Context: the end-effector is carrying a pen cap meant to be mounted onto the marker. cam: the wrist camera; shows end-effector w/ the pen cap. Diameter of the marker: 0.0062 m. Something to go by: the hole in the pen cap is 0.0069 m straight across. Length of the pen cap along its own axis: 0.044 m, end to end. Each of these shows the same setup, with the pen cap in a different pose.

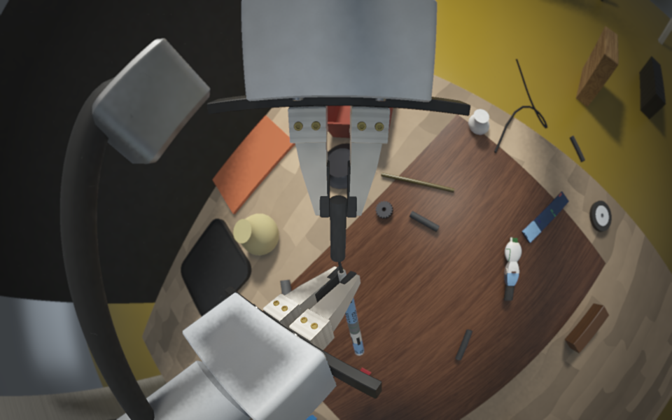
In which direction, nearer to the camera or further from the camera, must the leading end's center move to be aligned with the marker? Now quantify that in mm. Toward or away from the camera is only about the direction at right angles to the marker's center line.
further, 1.3 mm
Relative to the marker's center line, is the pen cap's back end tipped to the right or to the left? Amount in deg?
right, 9 degrees
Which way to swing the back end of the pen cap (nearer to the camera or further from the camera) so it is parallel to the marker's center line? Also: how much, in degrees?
further, 7 degrees
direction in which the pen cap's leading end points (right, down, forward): [0.00, 0.83, 0.55]
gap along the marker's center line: 5.0 mm

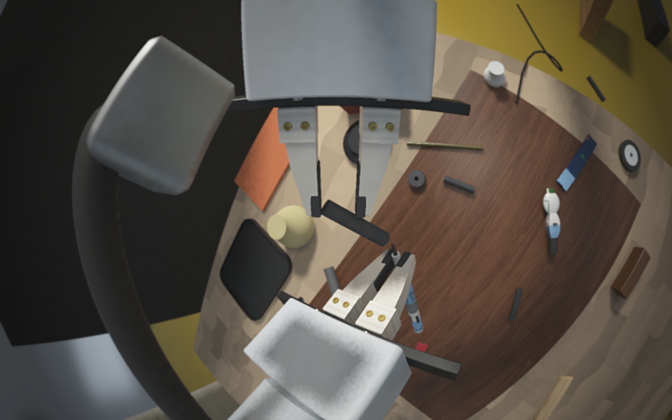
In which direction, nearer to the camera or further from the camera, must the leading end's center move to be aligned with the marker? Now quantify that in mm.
nearer, 0.3 mm
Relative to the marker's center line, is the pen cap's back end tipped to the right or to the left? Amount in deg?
left, 35 degrees
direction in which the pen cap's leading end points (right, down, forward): [0.83, 0.46, 0.31]
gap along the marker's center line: 5.9 mm

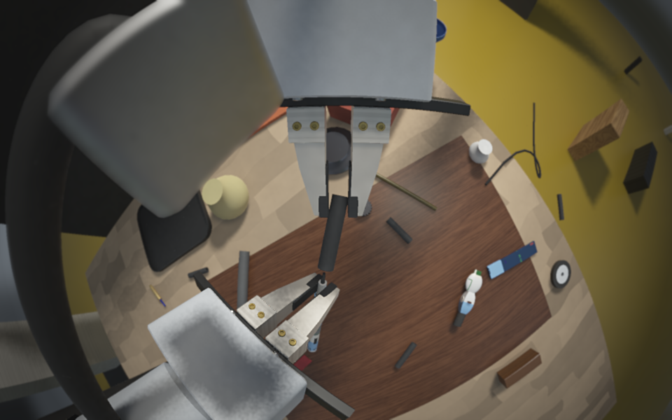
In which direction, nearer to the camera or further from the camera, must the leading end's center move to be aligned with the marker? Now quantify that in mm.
further, 5.4 mm
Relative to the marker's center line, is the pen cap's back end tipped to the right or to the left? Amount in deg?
right, 2 degrees
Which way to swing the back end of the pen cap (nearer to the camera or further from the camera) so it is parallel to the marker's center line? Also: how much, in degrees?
nearer, 31 degrees
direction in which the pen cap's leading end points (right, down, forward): [-0.20, 0.98, 0.07]
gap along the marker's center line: 10.7 mm

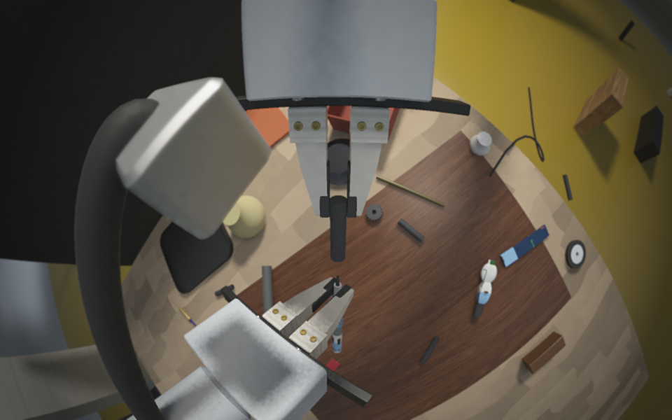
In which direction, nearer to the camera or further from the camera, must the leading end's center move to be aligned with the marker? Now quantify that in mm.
0.0 mm
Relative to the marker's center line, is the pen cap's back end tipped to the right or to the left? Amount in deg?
0 degrees
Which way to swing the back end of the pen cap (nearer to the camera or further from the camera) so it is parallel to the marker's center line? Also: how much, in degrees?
0 degrees
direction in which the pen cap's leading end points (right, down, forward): [0.00, 0.83, 0.55]
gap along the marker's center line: 19.2 mm

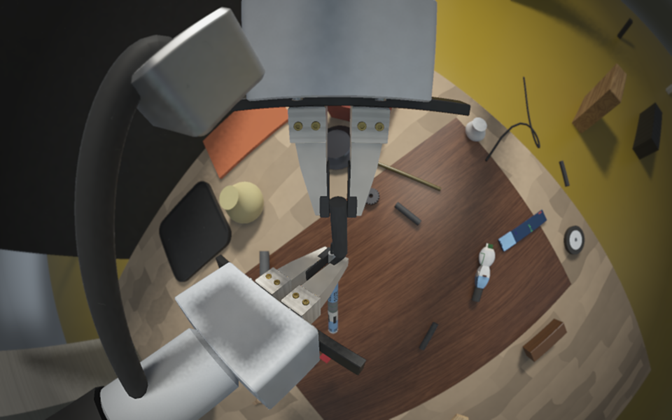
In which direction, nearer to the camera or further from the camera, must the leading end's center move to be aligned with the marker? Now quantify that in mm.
further, 10.8 mm
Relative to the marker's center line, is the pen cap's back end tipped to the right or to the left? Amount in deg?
left, 2 degrees
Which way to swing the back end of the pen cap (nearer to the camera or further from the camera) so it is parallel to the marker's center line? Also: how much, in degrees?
further, 8 degrees
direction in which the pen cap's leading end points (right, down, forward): [0.04, 0.75, 0.66]
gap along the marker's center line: 1.3 mm

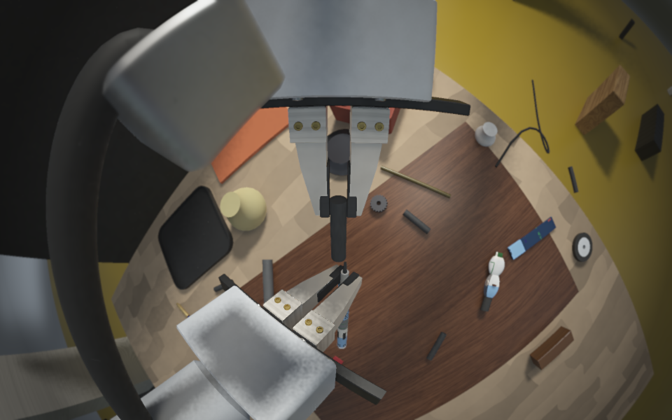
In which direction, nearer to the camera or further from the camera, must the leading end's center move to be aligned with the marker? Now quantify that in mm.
nearer, 2.1 mm
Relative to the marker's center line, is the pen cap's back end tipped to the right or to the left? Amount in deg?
left, 1 degree
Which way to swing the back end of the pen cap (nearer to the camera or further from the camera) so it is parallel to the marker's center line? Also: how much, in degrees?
0 degrees
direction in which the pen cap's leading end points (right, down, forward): [0.01, 0.83, 0.55]
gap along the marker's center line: 2.5 mm
